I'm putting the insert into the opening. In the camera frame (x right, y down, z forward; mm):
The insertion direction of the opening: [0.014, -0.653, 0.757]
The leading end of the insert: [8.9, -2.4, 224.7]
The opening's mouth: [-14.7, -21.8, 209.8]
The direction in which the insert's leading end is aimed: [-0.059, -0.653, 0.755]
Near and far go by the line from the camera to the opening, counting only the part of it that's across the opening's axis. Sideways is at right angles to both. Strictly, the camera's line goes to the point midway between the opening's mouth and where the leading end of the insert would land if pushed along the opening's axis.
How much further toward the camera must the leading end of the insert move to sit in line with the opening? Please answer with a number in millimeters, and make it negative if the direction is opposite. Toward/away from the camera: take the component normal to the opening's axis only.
23
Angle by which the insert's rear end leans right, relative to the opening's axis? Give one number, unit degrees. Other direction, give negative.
4
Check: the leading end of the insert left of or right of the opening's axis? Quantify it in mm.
right, 25 mm
